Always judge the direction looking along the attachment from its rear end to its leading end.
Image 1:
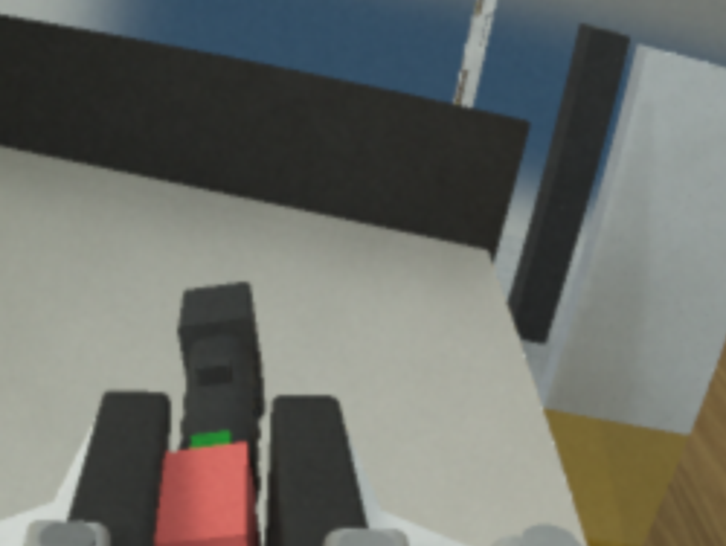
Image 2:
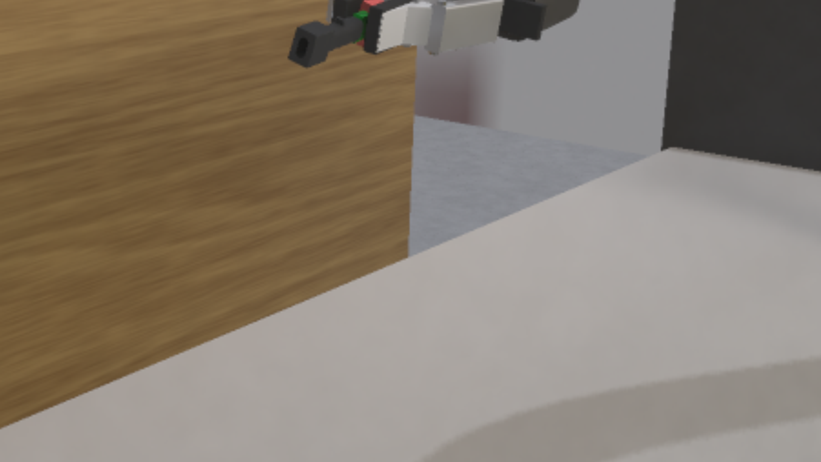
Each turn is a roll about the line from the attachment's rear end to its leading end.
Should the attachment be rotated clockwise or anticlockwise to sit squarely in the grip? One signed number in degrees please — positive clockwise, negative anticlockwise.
10

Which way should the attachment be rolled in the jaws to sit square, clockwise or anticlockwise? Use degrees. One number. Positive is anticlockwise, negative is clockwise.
-10
